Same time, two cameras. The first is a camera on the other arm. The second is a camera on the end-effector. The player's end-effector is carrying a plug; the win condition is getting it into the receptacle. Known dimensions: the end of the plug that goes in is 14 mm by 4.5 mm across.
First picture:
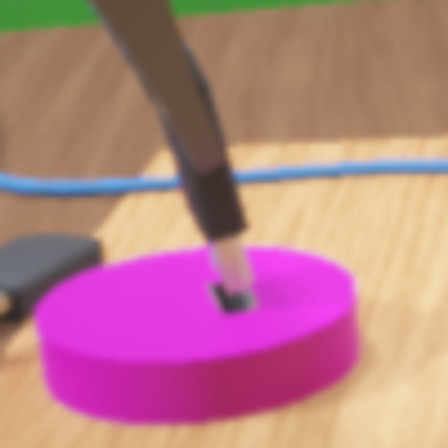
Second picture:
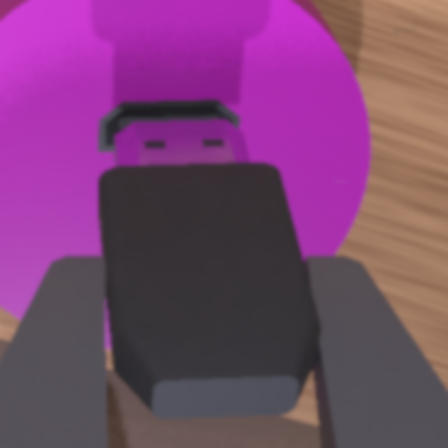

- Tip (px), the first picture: [234, 276]
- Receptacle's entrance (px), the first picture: [232, 296]
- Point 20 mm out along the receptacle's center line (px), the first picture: [220, 171]
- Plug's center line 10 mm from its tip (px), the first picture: [217, 216]
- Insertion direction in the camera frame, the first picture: [0.10, 0.92, 0.39]
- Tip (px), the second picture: [178, 136]
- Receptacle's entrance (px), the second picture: [169, 125]
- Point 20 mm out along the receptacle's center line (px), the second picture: [191, 218]
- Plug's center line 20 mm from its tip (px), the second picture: [201, 261]
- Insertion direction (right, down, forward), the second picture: [-0.06, -0.44, 0.90]
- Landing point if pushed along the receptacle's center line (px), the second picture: [174, 121]
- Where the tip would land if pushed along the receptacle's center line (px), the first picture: [236, 297]
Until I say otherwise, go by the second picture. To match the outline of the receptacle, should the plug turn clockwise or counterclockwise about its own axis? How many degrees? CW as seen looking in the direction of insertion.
0°
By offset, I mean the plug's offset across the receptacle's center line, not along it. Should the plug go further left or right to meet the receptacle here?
left
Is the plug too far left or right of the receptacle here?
right
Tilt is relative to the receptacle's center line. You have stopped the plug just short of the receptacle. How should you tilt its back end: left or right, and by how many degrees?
Right, 2°
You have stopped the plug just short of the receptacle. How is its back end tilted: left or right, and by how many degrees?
Left, 2°
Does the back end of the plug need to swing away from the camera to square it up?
No
